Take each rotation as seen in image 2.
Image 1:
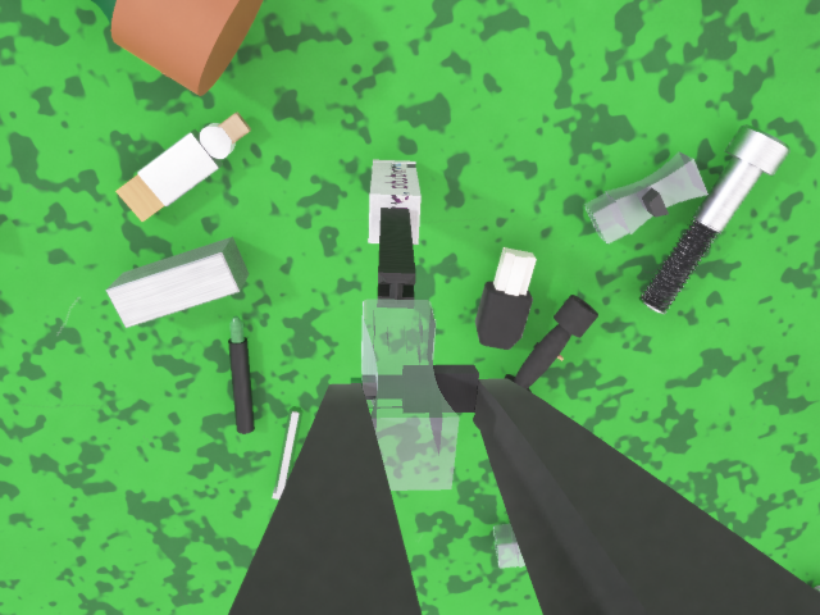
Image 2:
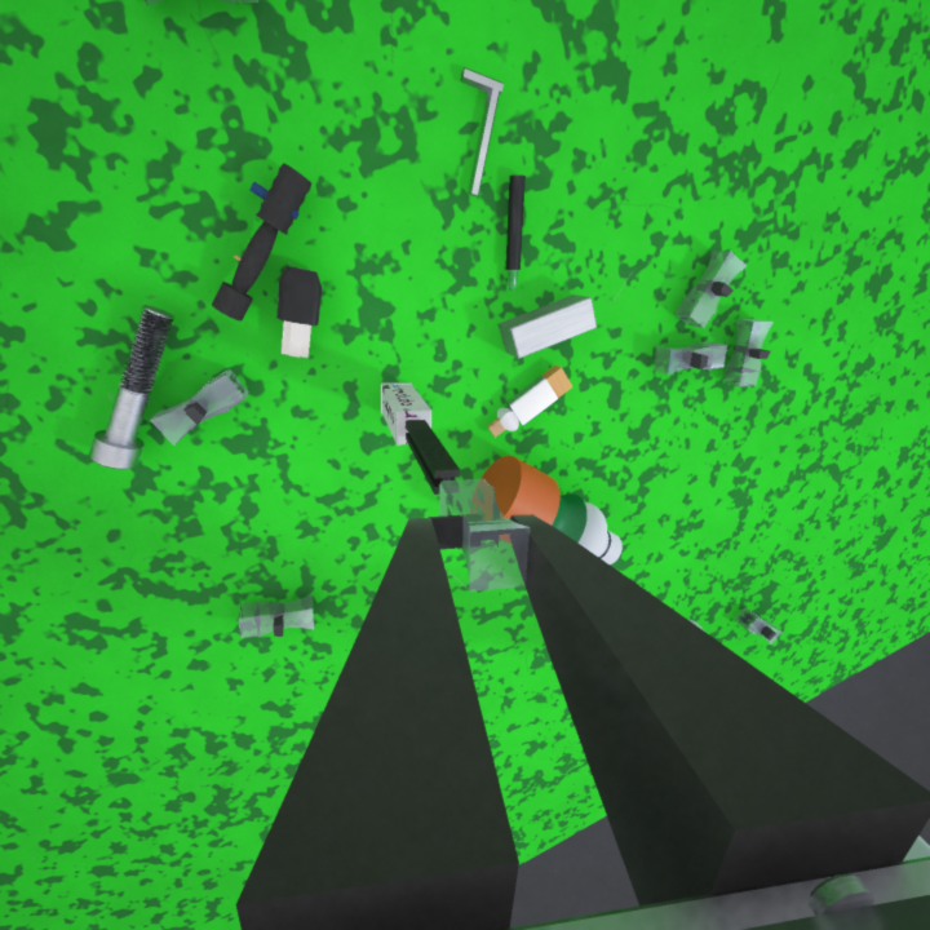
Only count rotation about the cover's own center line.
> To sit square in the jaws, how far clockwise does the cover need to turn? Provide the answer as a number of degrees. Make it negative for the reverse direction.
1
